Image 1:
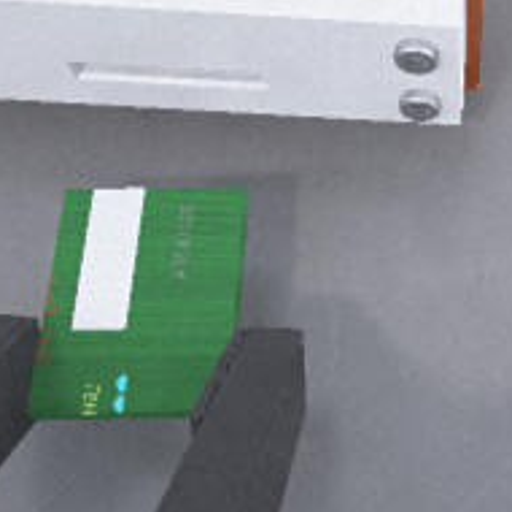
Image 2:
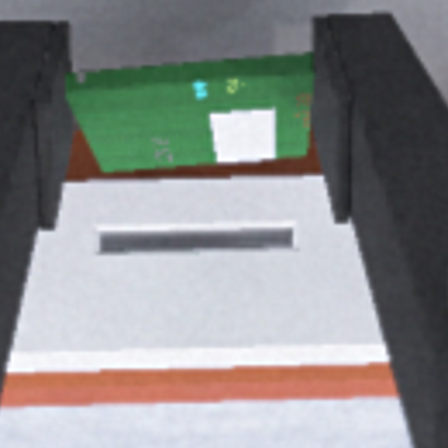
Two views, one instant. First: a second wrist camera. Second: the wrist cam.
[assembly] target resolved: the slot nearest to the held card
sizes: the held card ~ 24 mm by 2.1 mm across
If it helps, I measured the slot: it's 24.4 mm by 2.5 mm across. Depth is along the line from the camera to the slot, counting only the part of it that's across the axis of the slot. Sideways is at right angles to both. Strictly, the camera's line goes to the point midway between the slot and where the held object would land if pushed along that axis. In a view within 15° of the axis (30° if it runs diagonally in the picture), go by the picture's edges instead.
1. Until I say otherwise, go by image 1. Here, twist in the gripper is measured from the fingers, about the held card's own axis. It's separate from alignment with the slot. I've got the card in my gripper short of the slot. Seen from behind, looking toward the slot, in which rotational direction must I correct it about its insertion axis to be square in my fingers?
Clockwise

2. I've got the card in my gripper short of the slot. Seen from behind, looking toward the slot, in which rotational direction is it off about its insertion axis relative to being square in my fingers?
Counter-clockwise

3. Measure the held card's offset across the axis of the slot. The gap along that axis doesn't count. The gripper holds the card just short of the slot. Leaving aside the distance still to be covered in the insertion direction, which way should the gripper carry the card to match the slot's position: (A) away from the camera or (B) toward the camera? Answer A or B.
B

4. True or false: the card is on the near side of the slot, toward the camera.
False

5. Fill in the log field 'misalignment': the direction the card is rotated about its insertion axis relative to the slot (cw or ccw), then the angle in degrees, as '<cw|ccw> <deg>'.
ccw 3

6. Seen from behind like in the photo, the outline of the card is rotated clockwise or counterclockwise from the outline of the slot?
counterclockwise

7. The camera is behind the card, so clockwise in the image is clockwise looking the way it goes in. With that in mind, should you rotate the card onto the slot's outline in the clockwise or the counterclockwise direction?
Rotate it in the clockwise direction.

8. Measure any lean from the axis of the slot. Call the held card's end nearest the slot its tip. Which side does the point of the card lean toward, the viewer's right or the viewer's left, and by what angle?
The viewer's left, 2°

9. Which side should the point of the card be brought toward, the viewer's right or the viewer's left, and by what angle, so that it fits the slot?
The viewer's right, 2°

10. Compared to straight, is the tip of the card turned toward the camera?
No

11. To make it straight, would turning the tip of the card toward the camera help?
Yes

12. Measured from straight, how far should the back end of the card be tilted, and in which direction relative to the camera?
4°, away from the camera

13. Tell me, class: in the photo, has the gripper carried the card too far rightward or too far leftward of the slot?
It has carried it too far rightward.

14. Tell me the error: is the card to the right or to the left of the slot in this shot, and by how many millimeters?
To the right, 1.1 millimeters
